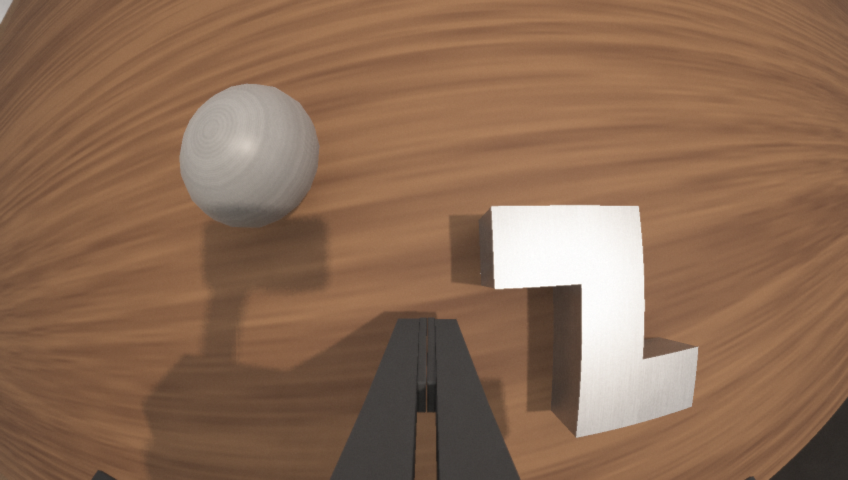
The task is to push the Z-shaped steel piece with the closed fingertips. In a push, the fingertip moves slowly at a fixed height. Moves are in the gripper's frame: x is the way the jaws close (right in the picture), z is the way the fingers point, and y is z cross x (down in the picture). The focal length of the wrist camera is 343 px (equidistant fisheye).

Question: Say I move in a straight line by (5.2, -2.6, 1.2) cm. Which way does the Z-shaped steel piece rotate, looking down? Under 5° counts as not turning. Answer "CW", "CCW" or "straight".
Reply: CW
